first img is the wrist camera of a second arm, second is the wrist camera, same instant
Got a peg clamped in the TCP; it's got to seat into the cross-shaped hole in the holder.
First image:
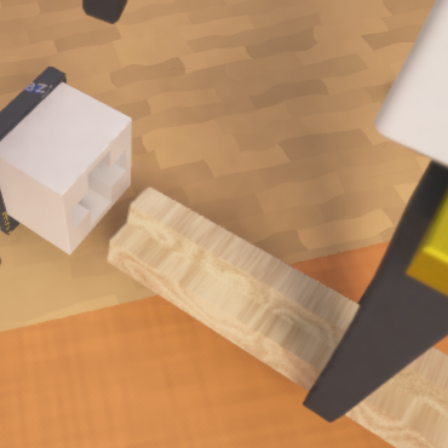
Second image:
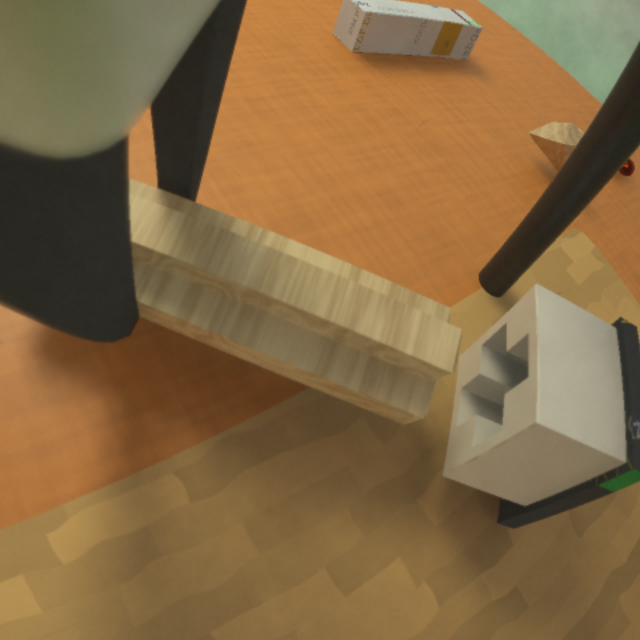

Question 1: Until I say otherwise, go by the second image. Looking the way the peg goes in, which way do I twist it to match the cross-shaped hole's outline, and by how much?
Counterclockwise, 13°

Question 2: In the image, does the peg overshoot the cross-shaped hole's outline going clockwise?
Yes.

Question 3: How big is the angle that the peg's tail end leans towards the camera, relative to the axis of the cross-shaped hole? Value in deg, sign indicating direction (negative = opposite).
0

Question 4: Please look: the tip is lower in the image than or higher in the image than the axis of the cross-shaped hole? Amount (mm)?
lower, 2.3 mm

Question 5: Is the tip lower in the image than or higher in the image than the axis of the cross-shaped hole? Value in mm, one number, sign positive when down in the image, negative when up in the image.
2.3

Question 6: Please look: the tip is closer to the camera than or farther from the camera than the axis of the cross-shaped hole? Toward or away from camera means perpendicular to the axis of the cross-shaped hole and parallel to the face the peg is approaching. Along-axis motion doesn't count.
farther

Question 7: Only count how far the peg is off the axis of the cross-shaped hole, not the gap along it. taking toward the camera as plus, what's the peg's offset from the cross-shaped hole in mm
-6.2 mm
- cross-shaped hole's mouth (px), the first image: (100, 189)
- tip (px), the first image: (131, 224)
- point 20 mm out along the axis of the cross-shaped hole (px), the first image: (151, 219)
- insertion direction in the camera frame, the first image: [-0.79, -0.47, 0.40]
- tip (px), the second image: (432, 368)
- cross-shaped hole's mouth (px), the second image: (491, 383)
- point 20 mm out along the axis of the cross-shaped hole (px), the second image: (422, 353)
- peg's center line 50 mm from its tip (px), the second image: (242, 289)
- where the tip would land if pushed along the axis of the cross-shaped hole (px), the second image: (477, 387)
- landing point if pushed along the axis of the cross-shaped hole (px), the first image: (97, 203)

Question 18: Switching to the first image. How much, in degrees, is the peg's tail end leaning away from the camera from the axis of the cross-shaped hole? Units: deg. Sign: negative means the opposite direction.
0
